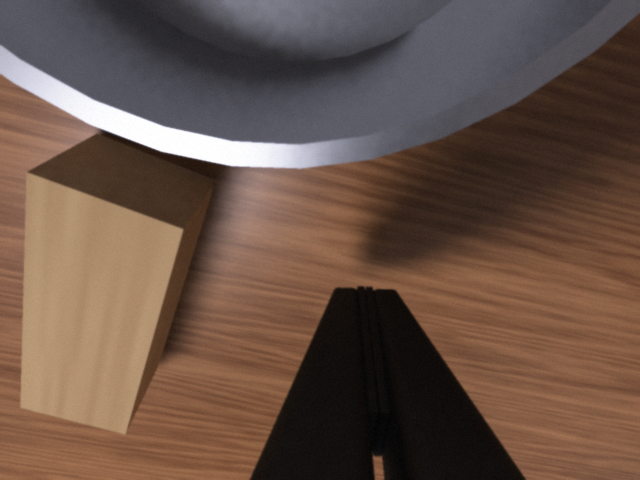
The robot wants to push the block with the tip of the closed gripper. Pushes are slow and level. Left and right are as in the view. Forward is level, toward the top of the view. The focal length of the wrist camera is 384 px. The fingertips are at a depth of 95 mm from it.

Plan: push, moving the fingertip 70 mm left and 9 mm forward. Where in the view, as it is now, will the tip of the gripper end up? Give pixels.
[69, 271]

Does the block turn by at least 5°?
Yes.

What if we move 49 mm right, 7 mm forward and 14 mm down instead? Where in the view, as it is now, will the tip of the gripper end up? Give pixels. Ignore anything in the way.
[545, 254]

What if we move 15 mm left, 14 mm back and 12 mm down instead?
[305, 312]

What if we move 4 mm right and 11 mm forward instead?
[385, 268]
